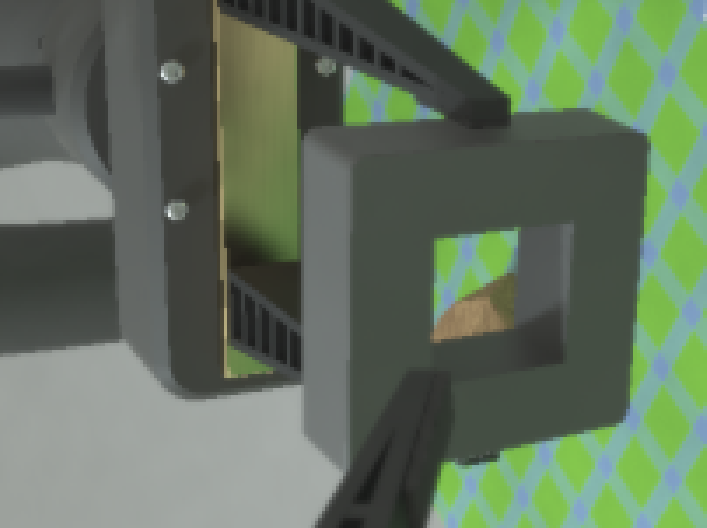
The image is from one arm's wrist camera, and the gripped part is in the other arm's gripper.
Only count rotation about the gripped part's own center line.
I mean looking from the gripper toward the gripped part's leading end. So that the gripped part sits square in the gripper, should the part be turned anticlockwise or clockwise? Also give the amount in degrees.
0°
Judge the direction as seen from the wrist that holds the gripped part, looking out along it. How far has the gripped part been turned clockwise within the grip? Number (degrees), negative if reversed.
0
